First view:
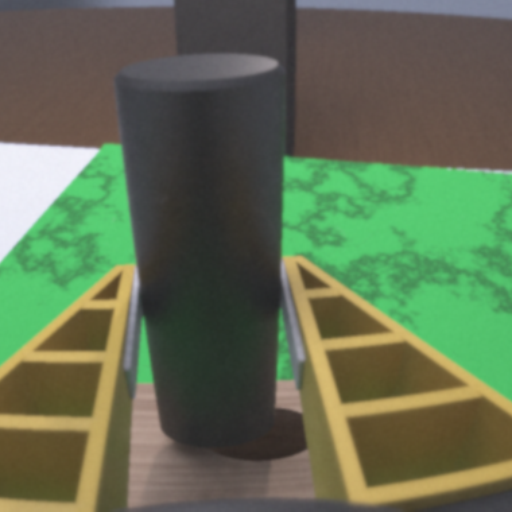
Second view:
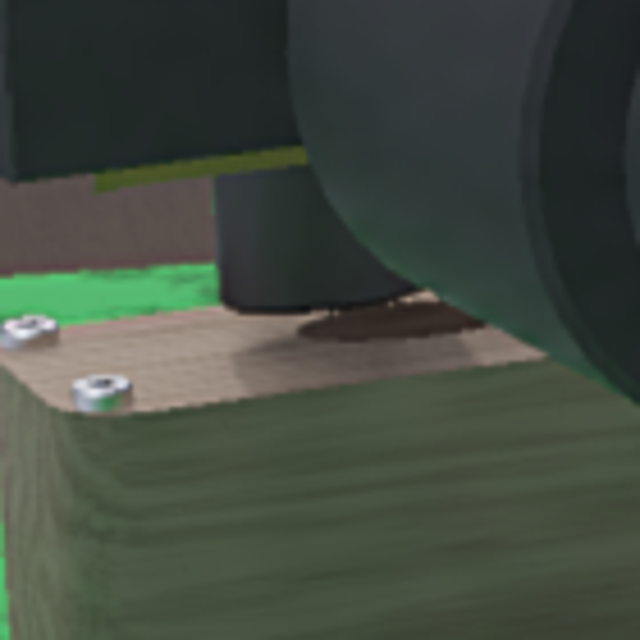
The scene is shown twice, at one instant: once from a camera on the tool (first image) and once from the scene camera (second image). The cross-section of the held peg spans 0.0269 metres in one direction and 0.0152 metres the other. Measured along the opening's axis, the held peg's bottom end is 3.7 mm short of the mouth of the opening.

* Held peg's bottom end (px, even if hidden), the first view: (217, 424)
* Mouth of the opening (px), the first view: (260, 433)
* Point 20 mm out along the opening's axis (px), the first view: (262, 378)
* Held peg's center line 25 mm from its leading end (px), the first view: (213, 352)
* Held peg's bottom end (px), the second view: (329, 297)
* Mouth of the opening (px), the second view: (414, 319)
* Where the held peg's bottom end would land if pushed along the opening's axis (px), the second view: (330, 330)
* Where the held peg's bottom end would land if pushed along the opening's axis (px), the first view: (218, 434)
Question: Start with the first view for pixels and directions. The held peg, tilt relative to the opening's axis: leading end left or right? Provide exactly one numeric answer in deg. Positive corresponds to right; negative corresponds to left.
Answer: 0
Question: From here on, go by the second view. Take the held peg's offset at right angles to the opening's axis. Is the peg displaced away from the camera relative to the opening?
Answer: No
